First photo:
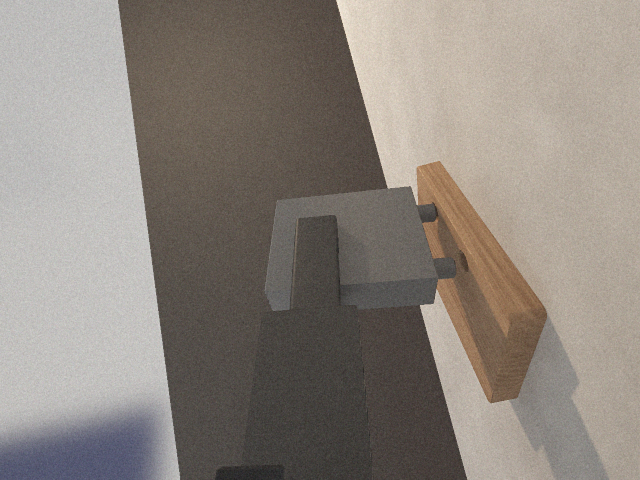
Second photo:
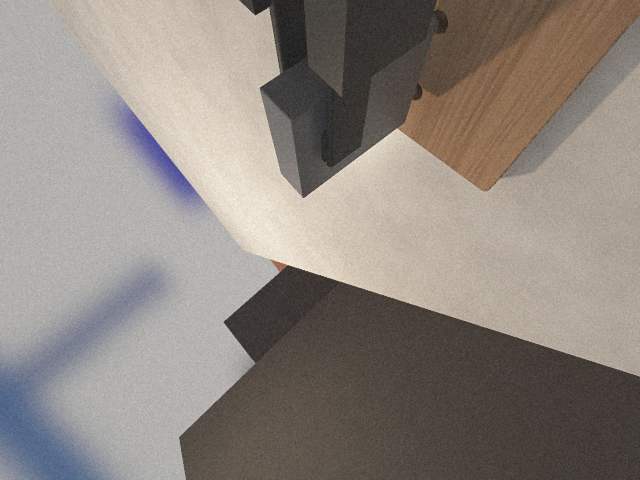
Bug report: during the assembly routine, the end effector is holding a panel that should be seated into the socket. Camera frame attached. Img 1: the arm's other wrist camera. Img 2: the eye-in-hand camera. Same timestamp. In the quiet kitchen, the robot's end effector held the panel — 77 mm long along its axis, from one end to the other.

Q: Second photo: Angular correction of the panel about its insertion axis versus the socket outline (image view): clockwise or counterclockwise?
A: counterclockwise
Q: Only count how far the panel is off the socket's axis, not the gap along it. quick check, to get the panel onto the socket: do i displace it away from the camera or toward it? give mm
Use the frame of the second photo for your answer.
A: away from the camera, 1.4 mm
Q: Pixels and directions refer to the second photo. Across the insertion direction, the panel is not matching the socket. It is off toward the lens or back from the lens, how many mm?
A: Toward the lens, 1.4 mm.
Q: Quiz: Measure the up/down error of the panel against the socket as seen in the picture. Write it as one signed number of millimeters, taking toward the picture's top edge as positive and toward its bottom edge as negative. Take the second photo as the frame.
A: +2.3 mm
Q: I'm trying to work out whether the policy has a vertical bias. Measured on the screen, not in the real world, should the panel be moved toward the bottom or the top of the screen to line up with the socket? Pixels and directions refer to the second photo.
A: Bottom
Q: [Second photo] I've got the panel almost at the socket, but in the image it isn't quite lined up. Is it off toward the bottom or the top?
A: top
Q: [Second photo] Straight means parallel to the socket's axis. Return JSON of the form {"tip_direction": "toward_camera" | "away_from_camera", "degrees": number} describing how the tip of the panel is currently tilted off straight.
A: {"tip_direction": "toward_camera", "degrees": 8}
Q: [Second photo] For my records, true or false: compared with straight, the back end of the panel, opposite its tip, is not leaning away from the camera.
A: False
